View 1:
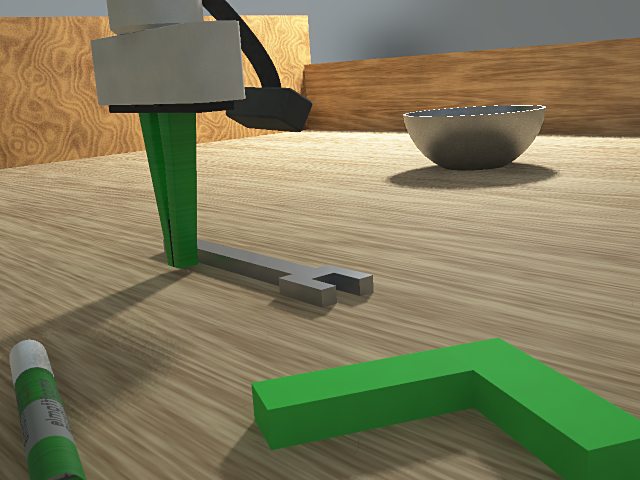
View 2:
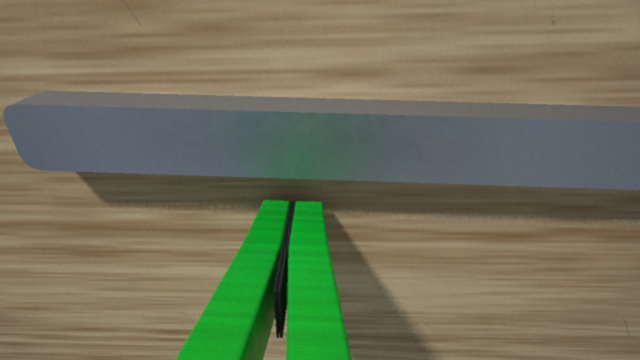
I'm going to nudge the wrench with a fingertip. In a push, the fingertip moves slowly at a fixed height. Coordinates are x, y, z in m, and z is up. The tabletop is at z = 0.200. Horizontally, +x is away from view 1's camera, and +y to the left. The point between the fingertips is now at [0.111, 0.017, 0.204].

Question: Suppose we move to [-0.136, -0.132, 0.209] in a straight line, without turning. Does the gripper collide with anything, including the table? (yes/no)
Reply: yes
